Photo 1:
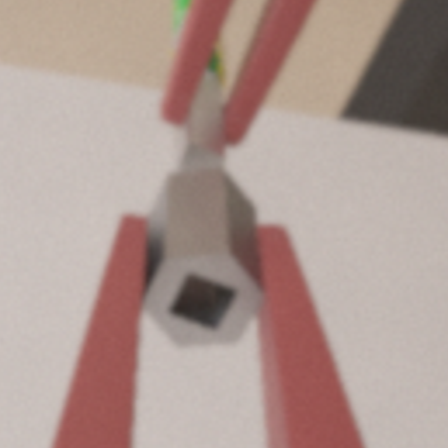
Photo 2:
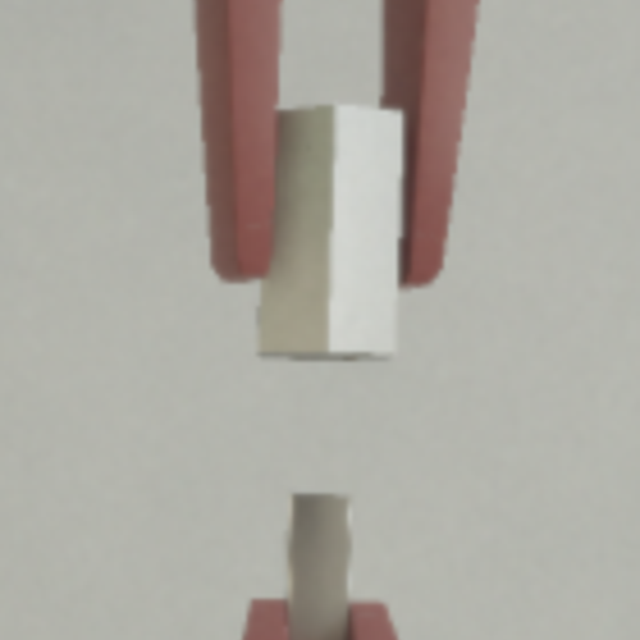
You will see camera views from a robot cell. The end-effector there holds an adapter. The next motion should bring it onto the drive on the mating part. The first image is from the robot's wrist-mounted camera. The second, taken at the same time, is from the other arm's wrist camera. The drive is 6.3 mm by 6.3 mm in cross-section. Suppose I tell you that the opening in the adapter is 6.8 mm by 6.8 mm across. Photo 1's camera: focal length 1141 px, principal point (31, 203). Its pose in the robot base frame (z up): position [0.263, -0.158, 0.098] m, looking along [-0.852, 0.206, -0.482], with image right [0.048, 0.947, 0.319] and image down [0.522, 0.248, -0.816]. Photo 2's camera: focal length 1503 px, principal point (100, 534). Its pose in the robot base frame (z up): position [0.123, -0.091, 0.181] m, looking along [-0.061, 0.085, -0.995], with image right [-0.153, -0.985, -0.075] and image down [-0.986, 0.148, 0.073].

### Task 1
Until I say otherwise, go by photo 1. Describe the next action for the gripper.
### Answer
It's lined up and straight, so slide it straight on.
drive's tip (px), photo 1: (199, 167)
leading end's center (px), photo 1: (200, 210)
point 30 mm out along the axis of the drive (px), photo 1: (201, 271)
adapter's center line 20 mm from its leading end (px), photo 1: (202, 286)
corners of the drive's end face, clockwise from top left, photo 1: (188, 142), (227, 157), (210, 191), (171, 177)
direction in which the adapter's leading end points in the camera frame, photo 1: [0.12, -0.47, 0.87]
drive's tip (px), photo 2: (320, 493)
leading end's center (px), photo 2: (324, 358)
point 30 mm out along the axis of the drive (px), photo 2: (330, 193)
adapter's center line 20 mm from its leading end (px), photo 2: (330, 156)
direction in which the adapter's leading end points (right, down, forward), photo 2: [-0.02, 1.00, 0.07]
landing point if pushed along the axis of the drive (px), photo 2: (319, 493)
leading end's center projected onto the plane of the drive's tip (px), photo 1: (200, 167)
